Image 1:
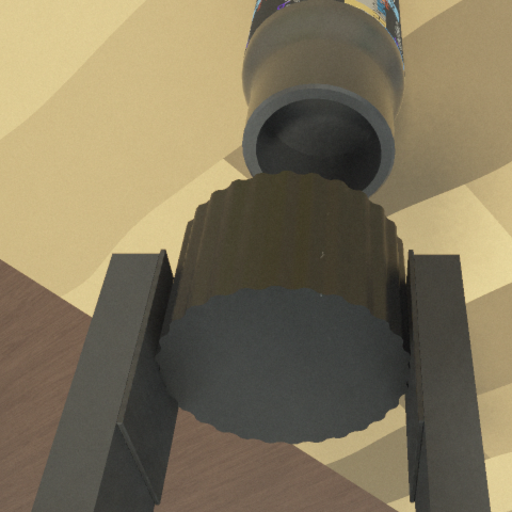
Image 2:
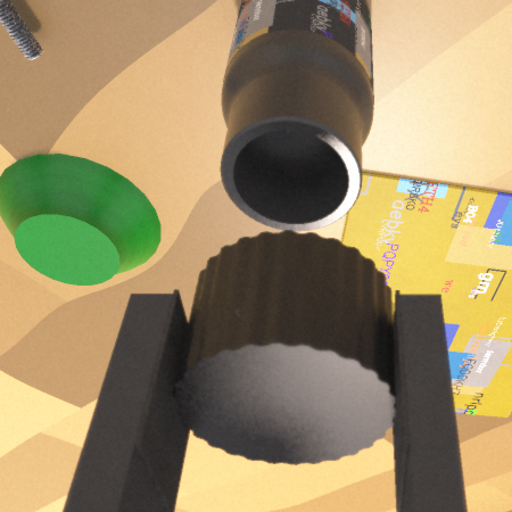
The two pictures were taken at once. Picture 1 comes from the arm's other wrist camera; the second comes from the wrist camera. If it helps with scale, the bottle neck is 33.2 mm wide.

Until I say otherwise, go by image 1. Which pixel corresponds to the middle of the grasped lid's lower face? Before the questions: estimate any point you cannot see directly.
(295, 260)

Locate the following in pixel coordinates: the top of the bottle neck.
(319, 154)

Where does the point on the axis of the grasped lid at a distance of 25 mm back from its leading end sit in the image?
(286, 369)

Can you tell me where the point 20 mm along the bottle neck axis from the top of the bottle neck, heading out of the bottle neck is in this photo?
(314, 213)

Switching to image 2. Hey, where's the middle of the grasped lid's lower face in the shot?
(295, 303)

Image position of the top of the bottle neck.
(291, 180)

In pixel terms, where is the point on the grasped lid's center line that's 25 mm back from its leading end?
(286, 406)

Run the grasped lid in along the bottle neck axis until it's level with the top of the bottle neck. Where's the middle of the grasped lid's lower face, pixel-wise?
(304, 188)

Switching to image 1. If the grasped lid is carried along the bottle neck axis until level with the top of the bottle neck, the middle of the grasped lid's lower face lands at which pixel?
(305, 145)

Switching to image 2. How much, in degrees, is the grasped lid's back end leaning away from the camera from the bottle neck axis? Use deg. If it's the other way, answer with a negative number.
0

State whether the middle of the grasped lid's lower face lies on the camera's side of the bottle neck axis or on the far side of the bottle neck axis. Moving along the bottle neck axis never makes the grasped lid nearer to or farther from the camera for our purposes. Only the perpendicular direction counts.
Far side

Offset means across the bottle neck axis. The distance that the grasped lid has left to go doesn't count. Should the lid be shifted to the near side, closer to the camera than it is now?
Yes

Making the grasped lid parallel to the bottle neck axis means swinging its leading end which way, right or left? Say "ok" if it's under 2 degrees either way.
ok

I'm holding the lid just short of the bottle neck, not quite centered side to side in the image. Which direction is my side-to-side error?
Rightward.

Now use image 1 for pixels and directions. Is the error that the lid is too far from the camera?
No

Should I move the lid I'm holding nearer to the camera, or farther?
I should move it farther.
